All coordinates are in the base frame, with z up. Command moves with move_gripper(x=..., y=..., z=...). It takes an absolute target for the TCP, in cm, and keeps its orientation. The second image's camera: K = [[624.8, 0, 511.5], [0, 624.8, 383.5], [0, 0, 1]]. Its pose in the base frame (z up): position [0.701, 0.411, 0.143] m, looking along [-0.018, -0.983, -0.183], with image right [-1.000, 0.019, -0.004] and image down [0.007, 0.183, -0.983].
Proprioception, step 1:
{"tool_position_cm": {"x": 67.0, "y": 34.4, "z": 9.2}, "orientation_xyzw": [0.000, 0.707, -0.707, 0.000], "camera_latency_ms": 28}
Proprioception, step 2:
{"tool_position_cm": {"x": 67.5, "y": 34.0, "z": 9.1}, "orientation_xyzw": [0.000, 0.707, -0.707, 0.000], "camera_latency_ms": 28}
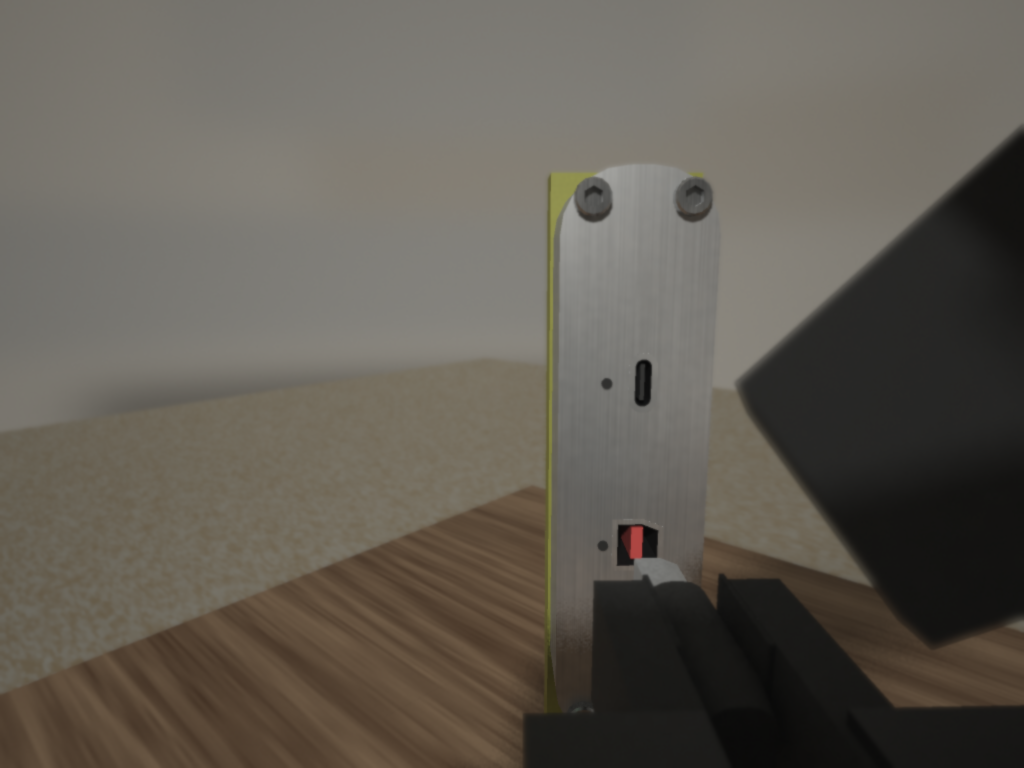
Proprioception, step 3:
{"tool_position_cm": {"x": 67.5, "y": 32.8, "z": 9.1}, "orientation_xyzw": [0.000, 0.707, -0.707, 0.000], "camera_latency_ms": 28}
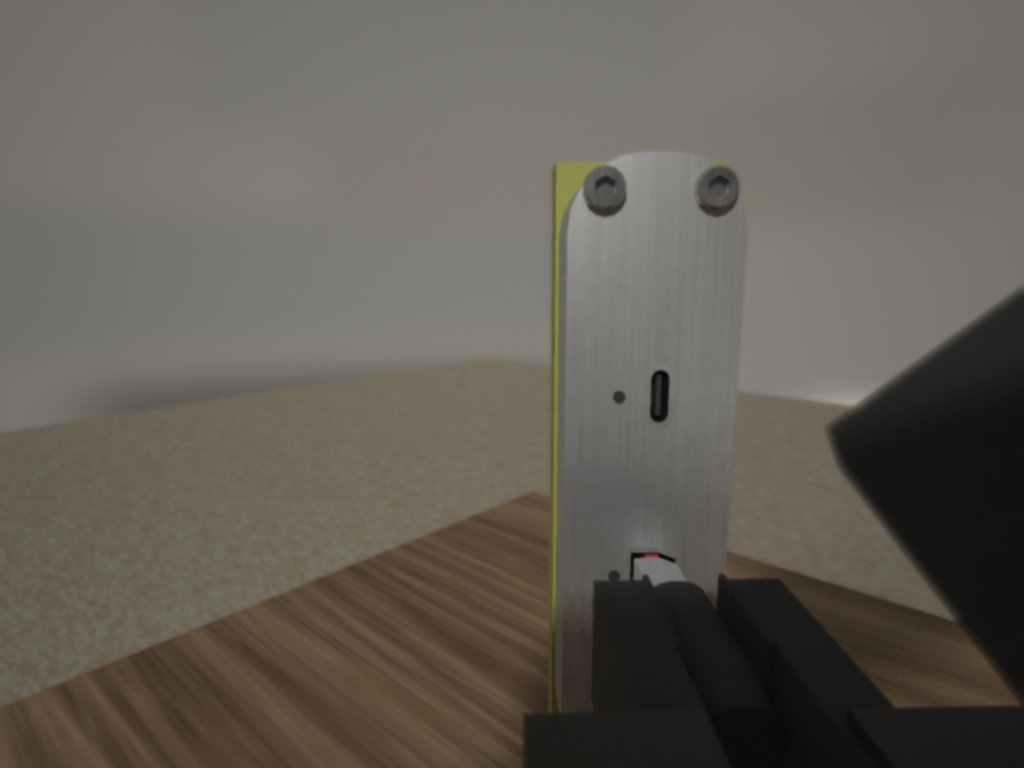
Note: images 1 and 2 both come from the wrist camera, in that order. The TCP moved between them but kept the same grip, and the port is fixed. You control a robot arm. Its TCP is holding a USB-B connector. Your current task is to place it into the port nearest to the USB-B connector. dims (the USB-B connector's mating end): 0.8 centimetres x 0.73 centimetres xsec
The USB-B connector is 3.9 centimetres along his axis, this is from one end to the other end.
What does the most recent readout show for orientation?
[0.000, 0.707, -0.707, 0.000]
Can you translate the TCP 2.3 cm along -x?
move_gripper(x=65.2, y=32.8, z=9.1)
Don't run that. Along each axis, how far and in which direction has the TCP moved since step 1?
{"x": 0.5, "y": -1.6, "z": -0.1}
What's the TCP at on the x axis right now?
67.5
